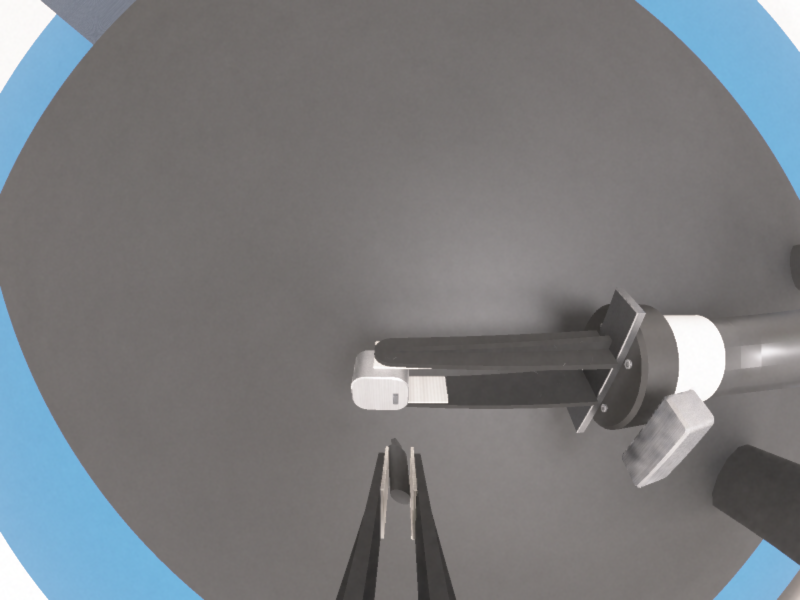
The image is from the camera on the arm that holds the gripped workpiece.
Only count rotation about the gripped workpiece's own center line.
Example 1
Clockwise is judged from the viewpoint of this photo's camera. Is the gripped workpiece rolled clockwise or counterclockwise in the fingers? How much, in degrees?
Counterclockwise, 23°
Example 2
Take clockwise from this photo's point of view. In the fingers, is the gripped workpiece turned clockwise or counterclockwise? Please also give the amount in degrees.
Counterclockwise, 23°
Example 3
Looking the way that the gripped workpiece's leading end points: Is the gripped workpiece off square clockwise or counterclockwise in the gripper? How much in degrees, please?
Counterclockwise, 23°
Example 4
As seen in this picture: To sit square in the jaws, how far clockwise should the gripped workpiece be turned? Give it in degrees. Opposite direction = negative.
23
